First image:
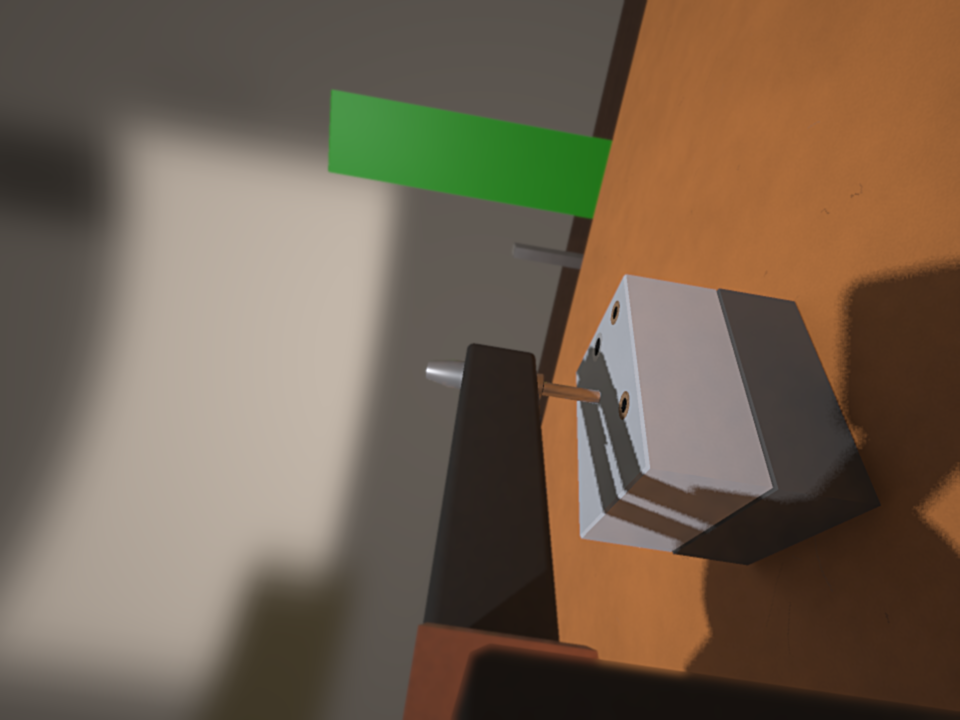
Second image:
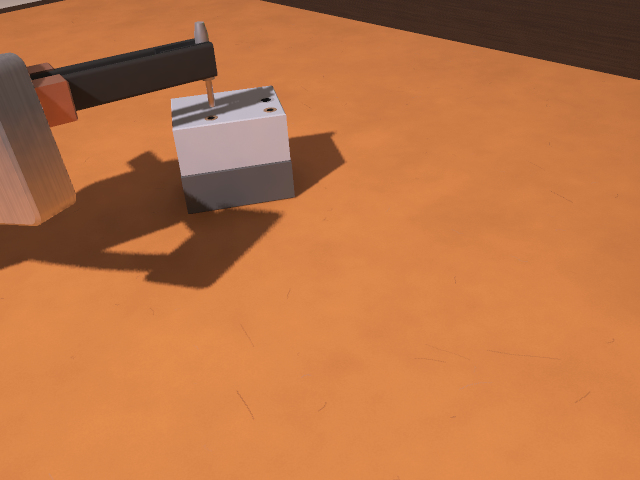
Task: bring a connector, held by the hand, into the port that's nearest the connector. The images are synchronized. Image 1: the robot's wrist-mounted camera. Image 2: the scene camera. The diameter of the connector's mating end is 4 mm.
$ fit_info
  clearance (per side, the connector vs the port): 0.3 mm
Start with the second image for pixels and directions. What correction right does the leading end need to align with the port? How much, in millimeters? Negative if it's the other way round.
-2

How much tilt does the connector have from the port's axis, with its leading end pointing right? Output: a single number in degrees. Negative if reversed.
-0.1

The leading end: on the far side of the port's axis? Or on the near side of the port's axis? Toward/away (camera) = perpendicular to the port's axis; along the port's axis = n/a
far side
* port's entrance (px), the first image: (624, 405)
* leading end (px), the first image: (599, 397)
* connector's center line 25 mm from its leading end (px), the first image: (517, 384)
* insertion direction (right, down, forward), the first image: [0.99, 0.16, 0.04]
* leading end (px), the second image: (212, 106)
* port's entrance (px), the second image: (211, 118)
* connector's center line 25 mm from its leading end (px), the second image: (206, 67)
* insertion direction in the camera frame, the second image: [0.06, 0.84, 0.54]
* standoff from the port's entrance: 7 mm
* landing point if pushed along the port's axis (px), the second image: (214, 117)
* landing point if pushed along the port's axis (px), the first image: (622, 401)

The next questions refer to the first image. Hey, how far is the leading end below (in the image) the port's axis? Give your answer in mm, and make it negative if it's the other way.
-1

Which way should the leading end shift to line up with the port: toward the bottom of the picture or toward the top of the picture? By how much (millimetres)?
down, 1 mm

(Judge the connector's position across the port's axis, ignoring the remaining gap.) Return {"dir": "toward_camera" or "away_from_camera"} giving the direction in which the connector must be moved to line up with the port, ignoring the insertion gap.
{"dir": "toward_camera"}
